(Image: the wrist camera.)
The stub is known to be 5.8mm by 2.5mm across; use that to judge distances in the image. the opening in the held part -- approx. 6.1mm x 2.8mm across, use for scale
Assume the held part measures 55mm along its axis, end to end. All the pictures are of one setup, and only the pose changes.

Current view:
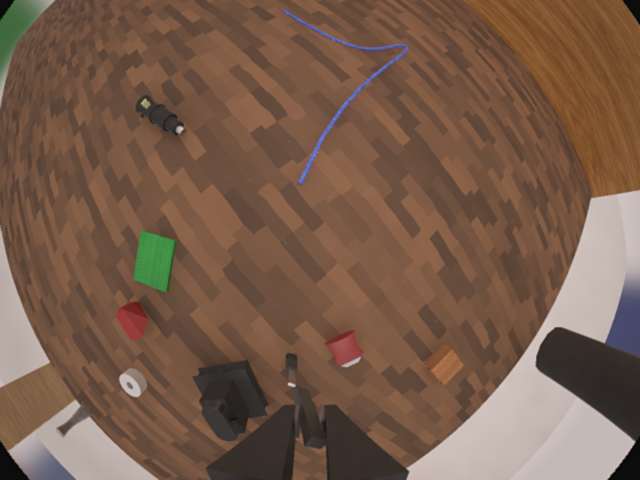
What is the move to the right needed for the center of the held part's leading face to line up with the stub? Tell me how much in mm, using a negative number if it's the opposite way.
-6.0

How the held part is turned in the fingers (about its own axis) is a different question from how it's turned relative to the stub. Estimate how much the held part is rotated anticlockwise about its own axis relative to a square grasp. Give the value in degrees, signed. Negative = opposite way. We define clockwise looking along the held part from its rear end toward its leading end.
-30

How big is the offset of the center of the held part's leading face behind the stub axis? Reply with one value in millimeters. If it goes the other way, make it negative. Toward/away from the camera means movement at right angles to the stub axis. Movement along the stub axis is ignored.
2.3

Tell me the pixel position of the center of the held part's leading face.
(300, 390)

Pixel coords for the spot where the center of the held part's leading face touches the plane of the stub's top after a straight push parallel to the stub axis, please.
(299, 387)

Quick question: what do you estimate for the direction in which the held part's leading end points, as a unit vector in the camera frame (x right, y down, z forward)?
[-0.22, 0.03, 0.97]

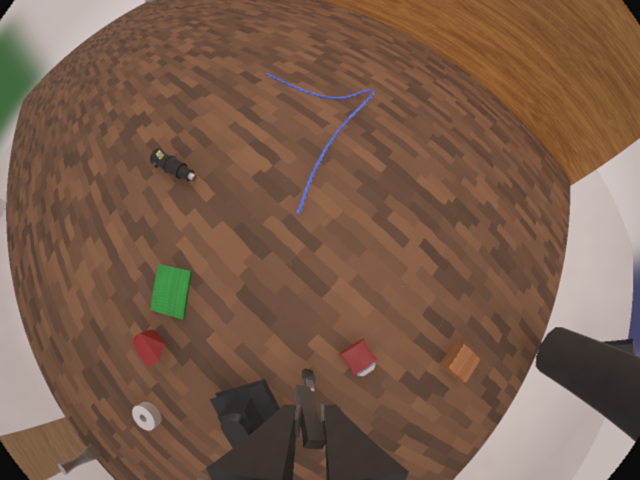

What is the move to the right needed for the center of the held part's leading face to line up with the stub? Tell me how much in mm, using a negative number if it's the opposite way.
6.2

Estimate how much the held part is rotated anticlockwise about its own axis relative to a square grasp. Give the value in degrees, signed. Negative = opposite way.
-20

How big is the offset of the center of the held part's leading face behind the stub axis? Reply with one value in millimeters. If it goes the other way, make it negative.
-2.6

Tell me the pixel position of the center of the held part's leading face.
(302, 389)

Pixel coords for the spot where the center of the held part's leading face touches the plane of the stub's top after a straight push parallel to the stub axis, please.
(301, 387)

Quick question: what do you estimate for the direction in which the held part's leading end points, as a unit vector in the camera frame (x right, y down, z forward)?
[-0.19, -0.02, 0.98]

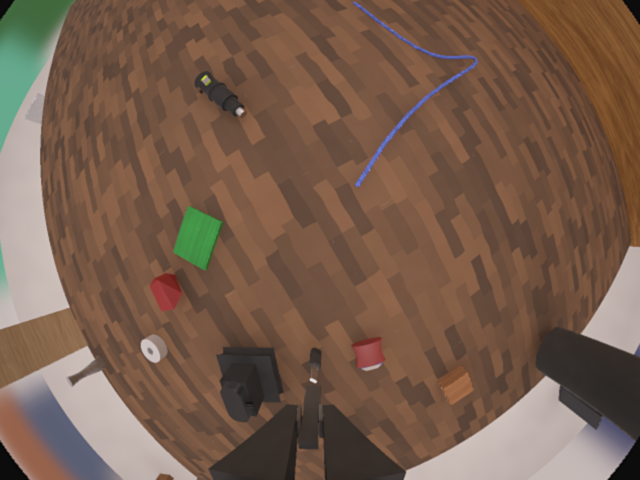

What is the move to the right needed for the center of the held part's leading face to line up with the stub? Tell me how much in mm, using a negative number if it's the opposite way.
-0.7

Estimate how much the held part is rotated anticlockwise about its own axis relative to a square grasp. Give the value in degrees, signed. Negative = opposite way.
0

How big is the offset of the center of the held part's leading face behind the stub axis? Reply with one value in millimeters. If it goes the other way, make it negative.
-1.3

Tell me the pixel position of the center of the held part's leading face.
(313, 388)

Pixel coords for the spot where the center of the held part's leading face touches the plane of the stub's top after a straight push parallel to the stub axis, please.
(314, 379)

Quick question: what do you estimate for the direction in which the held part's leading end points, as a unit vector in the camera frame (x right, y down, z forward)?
[0.03, -0.02, 1.00]

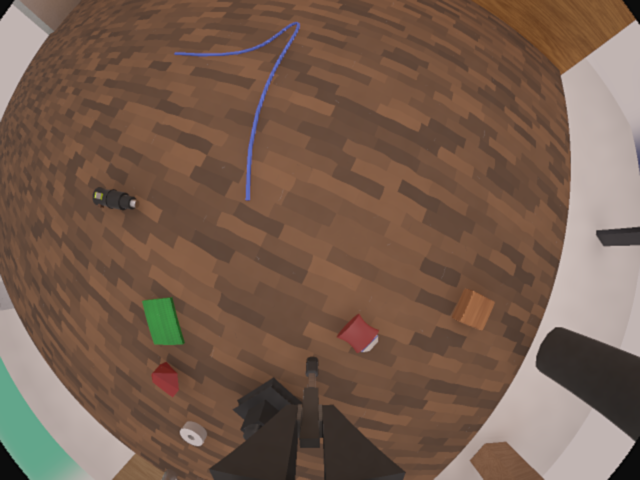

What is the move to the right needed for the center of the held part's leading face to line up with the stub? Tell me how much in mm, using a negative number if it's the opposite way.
0.0

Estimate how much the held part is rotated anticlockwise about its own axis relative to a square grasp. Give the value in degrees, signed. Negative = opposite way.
0

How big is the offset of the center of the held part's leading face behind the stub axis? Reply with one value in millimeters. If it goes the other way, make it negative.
0.0

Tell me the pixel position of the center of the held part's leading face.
(311, 391)

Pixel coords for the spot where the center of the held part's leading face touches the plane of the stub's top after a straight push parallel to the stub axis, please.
(311, 388)

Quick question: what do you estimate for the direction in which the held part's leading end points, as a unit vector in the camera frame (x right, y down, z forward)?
[-0.01, 0.05, 1.00]

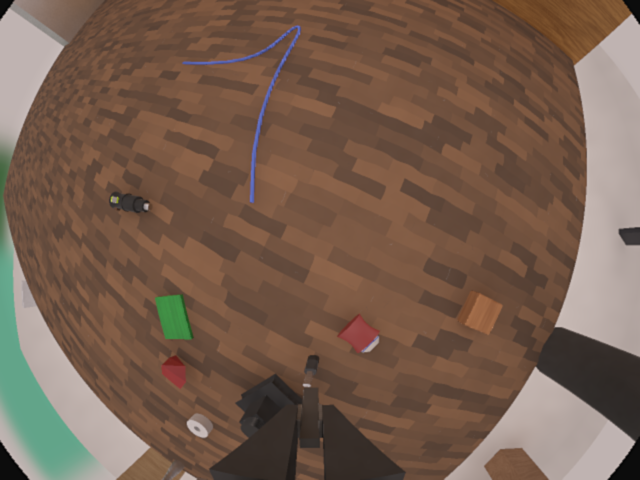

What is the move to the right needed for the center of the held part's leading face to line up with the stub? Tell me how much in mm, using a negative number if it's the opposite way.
-4.3

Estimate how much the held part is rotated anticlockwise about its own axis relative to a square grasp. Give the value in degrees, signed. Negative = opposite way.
0

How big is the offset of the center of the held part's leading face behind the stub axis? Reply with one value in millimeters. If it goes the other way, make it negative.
-0.9

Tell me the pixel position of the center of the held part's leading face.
(311, 391)

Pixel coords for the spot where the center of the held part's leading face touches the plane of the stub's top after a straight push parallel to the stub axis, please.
(312, 385)

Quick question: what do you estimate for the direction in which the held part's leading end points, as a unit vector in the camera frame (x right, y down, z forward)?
[-0.01, 0.05, 1.00]
